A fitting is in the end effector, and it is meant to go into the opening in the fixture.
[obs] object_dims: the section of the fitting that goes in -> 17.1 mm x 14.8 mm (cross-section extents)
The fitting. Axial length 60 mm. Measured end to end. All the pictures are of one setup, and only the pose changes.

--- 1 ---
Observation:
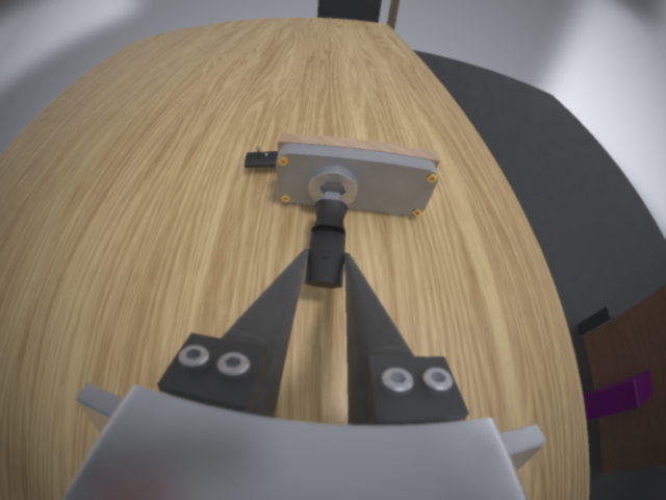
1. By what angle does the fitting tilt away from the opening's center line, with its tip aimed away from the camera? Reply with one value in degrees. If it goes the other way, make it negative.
0
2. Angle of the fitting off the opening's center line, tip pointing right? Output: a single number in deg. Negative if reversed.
0
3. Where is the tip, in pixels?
(331, 199)

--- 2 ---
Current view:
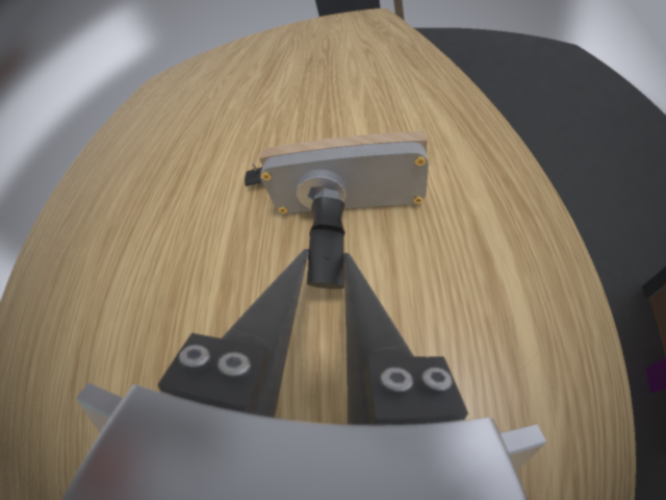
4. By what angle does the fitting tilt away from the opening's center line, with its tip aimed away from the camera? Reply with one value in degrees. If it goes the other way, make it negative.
-1
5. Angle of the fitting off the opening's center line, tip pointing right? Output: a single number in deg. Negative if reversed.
-3
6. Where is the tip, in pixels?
(328, 197)

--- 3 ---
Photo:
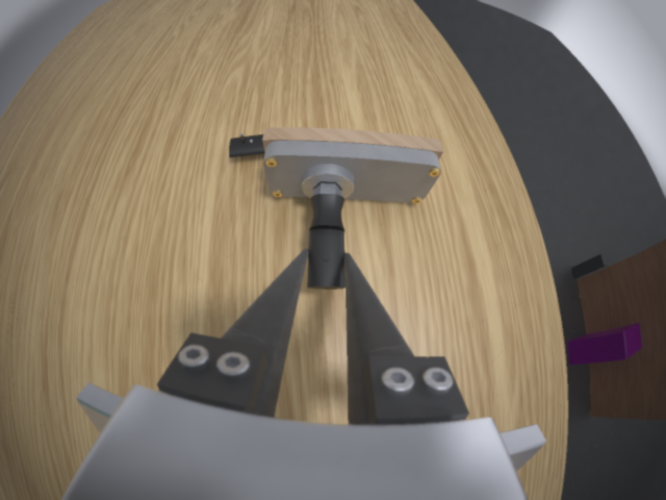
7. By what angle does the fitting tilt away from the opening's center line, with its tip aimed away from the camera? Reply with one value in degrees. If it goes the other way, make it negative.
0
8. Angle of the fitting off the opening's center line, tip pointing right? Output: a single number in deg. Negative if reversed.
0
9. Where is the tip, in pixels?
(327, 190)
